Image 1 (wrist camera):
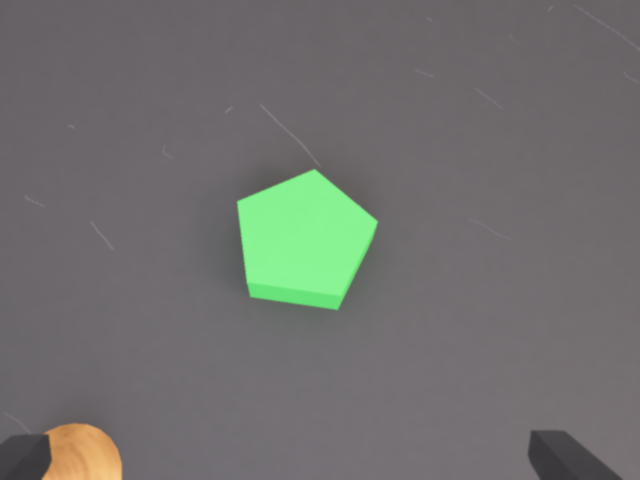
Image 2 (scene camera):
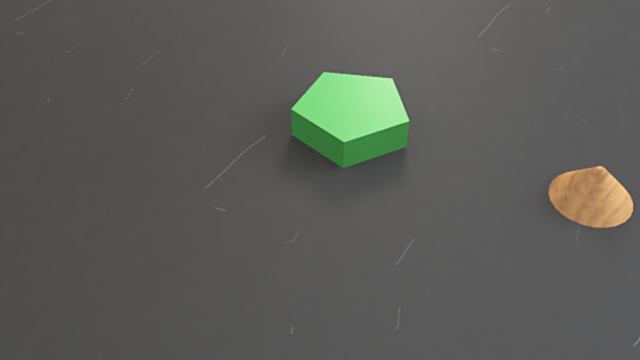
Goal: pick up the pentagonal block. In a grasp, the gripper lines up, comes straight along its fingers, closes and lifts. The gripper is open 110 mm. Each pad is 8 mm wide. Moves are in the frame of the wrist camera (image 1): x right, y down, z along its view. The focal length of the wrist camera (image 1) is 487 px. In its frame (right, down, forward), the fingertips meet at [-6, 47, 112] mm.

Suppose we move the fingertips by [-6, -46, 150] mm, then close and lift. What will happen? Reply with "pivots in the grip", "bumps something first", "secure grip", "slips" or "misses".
secure grip

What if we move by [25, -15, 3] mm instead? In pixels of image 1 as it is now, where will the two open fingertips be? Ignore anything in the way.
[163, 375] and [626, 373]
